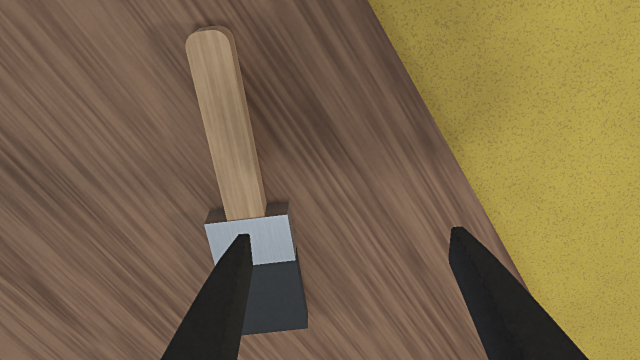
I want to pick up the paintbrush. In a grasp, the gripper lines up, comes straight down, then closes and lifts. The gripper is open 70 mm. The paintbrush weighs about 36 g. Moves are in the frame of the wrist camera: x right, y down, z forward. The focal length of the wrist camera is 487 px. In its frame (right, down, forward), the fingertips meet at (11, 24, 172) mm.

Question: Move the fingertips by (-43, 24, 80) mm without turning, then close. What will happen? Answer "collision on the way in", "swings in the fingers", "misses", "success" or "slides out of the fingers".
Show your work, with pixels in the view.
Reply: Open fingertips: (190, 274) and (325, 269)
Their height above the table: 5 mm
Way in: clear.
The fingers overlap it by 7 mm from their tips.
Width at the pads: 40 mm
Once gripped, the pads press on it about 5° from head-on.
Weight: about 36 g
Center of mass: (248, 220), 32 mm horizontally from the middle of where it's gripped
The pads can hold that.
Answer: success

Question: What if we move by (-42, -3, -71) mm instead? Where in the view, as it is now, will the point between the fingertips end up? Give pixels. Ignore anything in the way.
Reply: (169, 278)

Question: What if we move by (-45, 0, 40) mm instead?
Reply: (241, 234)

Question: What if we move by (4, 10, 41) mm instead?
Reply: (354, 257)
